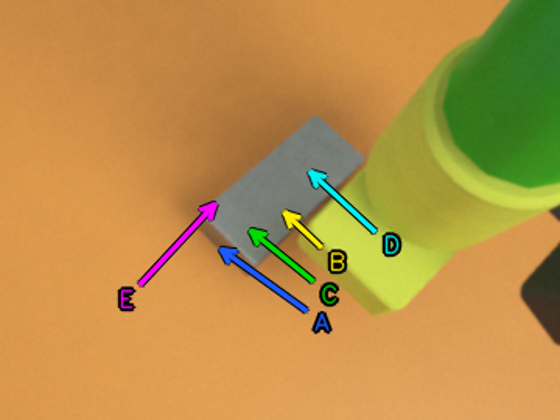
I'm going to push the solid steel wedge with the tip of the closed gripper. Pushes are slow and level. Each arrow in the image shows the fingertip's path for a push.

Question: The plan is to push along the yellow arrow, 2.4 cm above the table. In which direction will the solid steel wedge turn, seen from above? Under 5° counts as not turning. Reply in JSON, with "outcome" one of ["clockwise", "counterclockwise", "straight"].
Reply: {"outcome": "straight"}
